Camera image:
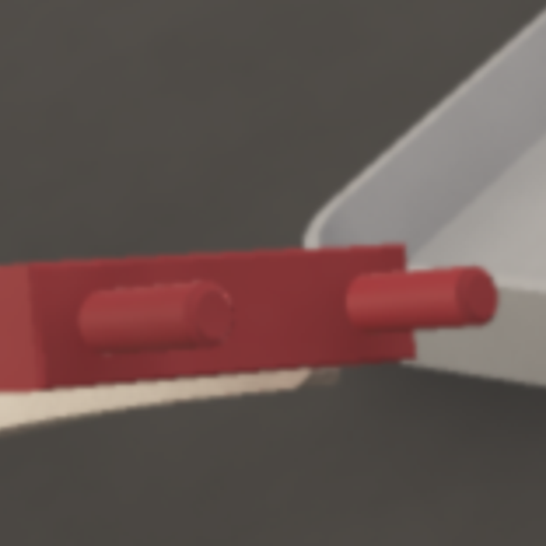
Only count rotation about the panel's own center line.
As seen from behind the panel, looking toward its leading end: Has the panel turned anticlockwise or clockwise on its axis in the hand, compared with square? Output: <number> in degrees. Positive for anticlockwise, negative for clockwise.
0.0
